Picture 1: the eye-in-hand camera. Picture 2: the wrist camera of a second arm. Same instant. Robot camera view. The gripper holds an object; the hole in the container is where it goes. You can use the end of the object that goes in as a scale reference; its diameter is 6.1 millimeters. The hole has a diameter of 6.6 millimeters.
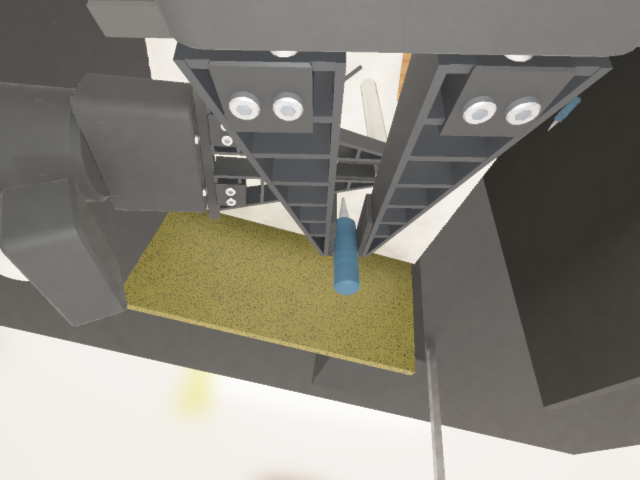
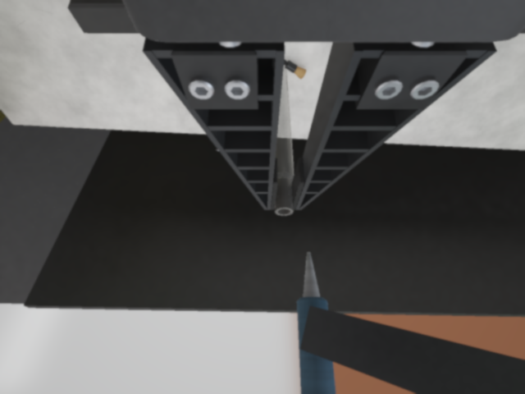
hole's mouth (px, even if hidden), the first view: [383, 175]
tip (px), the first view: [343, 198]
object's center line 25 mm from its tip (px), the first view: [344, 237]
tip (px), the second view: [308, 252]
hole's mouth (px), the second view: [284, 211]
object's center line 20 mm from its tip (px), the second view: [312, 308]
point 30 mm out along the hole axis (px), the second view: [286, 270]
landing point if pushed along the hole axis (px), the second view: [302, 185]
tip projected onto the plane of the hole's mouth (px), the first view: [341, 160]

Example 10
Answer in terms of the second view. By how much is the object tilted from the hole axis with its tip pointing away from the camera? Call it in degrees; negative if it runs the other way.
0.3

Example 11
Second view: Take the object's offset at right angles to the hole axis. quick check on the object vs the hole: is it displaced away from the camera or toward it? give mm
toward the camera, 25.4 mm

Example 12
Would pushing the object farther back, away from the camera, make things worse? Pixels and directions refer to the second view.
No

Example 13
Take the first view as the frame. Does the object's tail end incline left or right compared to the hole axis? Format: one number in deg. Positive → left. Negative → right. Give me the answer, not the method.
0.5

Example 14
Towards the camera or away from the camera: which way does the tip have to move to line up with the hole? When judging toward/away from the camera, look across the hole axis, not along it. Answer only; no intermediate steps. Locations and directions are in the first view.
away

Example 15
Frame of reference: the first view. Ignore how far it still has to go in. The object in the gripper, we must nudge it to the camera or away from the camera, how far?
Away from the camera, 15.0 mm.
